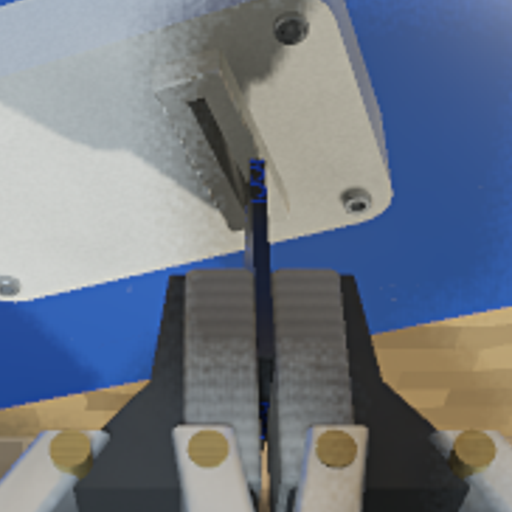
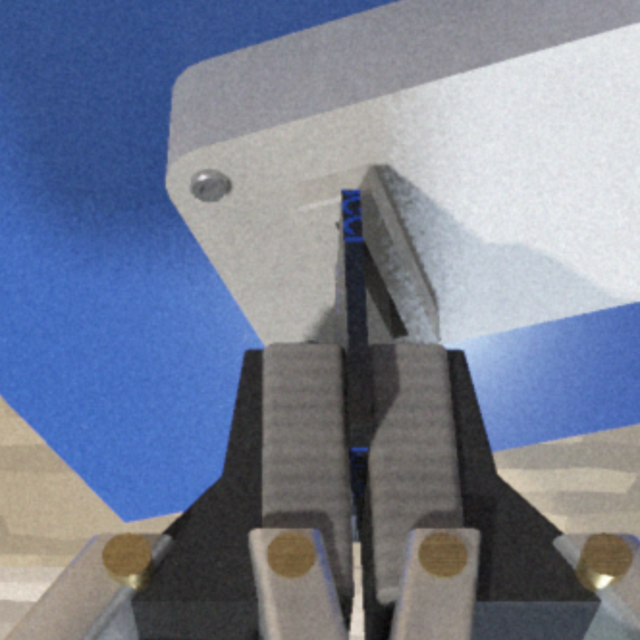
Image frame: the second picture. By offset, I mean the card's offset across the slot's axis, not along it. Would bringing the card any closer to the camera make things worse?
Yes

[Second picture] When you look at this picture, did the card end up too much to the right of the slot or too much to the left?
left

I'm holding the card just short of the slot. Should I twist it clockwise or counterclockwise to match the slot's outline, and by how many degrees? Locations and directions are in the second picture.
Counterclockwise, 20.7 degrees.
